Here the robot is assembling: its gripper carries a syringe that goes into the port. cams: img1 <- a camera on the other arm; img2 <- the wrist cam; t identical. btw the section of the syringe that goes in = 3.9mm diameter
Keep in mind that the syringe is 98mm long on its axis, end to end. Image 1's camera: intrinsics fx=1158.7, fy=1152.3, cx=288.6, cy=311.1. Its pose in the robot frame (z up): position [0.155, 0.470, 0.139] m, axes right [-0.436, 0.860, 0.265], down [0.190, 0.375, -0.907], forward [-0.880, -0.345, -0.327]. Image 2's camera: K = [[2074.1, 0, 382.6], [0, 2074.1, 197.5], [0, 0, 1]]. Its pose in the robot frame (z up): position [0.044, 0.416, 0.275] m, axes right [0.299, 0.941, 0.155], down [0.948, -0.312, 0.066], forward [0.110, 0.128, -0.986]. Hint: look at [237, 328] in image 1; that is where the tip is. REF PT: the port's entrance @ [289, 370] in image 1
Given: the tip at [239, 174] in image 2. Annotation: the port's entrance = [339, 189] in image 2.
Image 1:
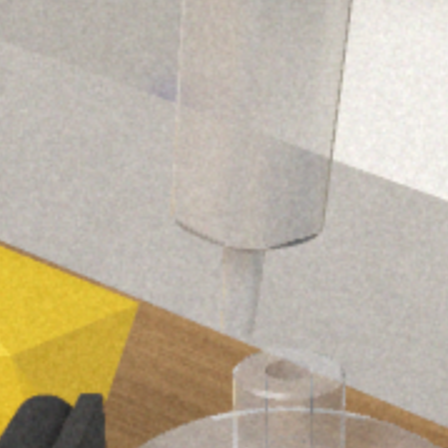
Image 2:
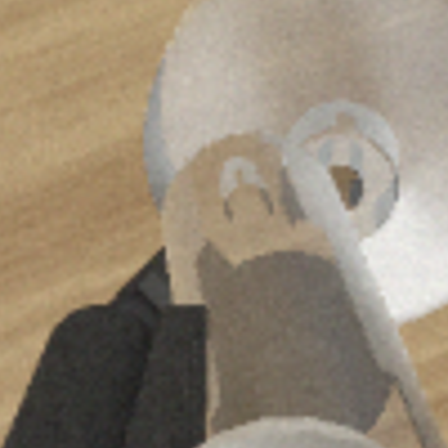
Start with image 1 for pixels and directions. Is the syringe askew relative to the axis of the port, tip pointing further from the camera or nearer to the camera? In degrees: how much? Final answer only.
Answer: further, 6 degrees

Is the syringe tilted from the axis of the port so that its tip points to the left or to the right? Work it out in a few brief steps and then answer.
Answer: Tip at [237, 328]
20 mm back along its center line: [255, 136]
If it were straight, that would be at [233, 128]
The difference has a component of 21.4 px to the right
At about 11.12 px/mm, that's 21.4 / 11.12 = 1.9 mm
Its rear end leans asin(1.9 / 20) = 5° that way, so its tip points to the left
Answer: left

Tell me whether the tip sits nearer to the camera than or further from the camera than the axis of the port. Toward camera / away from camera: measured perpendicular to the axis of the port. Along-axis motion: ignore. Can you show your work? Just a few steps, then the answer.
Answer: Image 1: tip at [237, 328], port at [289, 370]
Image 2: tip at [239, 174], port at [339, 189]
Let g be the gap along the axis, d the offset away from image 1's camera, and s the offset to the right in image 1
s ≈ -4.8 mm
In image 1 it looks 4.0 mm out along the axis: 0.9 g + 0.44 d + 0.01 s = 4.0
In image 2 it looks -0.7 mm out along the axis: 0.29 g - 0.63 d - 0.73 s = -0.7
Solving: g = 1.0 mm, d = 7.1 mm
Answer: further
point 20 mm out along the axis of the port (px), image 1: [289, 160]
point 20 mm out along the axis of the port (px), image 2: [334, 263]
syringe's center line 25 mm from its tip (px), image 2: [266, 270]
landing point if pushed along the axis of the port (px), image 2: [240, 171]
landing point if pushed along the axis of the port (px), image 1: [237, 338]
